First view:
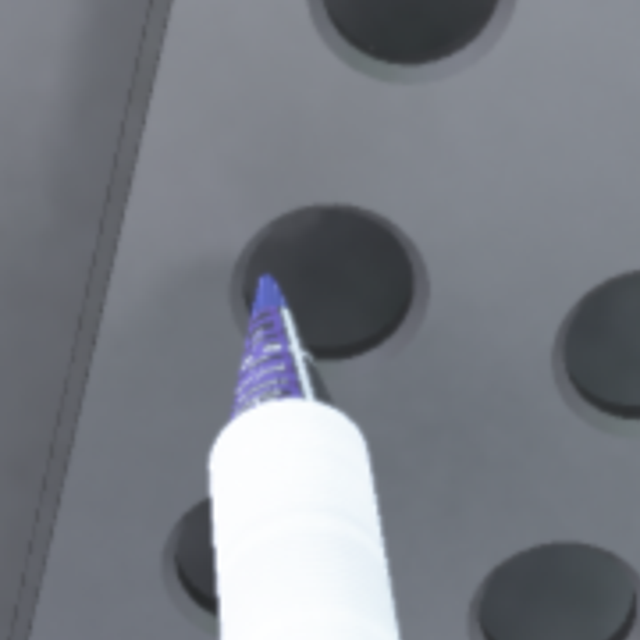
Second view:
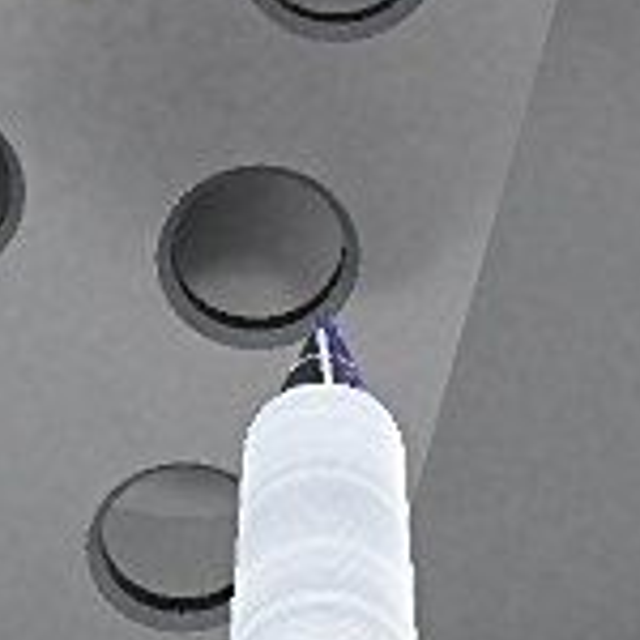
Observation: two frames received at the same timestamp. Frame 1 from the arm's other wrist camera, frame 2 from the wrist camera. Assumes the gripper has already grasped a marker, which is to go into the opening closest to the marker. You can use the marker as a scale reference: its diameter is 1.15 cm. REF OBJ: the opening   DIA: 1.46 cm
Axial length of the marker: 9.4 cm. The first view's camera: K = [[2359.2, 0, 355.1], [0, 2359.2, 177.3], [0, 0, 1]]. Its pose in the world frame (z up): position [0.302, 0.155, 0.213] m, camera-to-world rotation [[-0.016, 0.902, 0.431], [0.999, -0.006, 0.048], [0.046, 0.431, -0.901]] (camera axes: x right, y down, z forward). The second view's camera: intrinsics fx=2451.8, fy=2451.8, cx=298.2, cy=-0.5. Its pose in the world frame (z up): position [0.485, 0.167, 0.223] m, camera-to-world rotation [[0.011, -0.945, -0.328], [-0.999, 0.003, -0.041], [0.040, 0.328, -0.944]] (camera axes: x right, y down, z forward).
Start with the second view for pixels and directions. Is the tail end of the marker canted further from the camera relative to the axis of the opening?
no
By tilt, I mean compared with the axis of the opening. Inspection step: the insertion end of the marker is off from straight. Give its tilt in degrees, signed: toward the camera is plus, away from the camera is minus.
-3.9°
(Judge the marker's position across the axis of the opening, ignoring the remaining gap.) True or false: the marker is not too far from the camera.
False
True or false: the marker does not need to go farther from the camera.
True
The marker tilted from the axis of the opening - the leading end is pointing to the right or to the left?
right
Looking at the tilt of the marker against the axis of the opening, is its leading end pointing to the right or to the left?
right
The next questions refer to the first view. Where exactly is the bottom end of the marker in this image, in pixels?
(267, 281)
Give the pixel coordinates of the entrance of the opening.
(329, 293)
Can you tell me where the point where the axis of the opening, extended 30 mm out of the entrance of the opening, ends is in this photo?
(344, 488)
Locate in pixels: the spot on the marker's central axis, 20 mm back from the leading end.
(284, 422)
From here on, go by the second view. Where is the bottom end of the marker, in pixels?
(324, 317)
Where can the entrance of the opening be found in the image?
(258, 258)
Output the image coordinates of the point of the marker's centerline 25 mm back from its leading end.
(323, 453)
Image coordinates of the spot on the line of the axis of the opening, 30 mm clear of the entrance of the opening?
(268, 437)
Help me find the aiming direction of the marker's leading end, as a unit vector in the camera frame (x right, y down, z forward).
[0.01, -0.27, 0.96]
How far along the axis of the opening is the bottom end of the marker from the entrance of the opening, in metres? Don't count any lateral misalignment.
0.0042 m
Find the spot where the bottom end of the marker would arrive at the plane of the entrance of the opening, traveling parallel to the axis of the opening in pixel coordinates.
(321, 295)
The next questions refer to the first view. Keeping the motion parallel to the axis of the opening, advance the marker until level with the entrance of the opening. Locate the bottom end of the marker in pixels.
(266, 258)
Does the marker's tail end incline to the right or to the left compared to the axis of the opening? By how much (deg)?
2.8° right
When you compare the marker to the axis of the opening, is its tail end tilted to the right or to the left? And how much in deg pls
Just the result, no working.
2.8° right
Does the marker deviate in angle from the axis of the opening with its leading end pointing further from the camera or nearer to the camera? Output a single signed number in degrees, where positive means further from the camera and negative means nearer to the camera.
-3.8
